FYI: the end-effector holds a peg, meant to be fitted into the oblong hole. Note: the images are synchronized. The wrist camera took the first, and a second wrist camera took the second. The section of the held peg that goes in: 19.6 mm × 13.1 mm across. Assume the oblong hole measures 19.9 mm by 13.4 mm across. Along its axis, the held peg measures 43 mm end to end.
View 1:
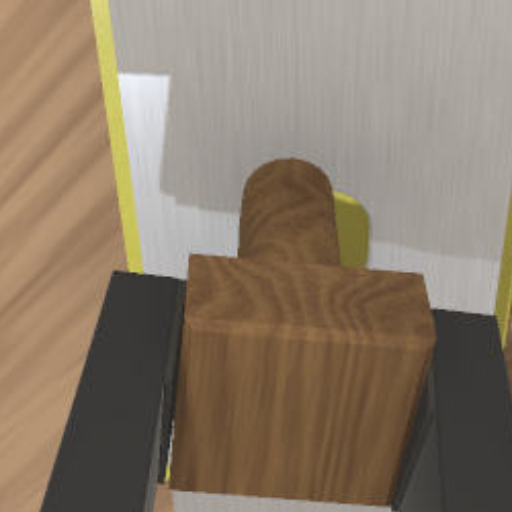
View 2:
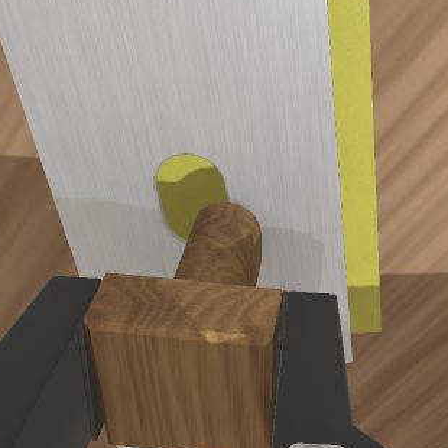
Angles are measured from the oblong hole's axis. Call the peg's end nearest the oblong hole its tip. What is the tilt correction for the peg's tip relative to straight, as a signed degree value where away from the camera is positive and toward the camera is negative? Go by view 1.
-3°
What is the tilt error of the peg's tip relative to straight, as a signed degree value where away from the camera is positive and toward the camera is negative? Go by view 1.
+3°
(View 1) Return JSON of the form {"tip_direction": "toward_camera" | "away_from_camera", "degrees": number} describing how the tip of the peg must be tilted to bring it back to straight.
{"tip_direction": "toward_camera", "degrees": 3}
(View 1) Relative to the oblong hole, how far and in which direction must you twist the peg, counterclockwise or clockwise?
Twist it 8° counterclockwise.
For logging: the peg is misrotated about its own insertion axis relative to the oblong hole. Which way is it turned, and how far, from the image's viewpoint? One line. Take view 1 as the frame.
clockwise 8 degrees
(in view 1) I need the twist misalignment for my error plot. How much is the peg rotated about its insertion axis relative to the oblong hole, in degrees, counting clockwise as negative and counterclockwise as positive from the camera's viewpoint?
-8°
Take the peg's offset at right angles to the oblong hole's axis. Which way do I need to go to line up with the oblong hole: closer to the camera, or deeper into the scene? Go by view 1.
Deeper into the scene.
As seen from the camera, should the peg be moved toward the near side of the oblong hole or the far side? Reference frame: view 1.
far
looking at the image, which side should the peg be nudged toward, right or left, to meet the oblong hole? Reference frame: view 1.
right
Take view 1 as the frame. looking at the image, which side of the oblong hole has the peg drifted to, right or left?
left
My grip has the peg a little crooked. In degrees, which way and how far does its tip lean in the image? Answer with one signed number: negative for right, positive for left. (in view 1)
3°
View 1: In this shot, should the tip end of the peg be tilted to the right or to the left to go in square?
It should be tilted to the right.
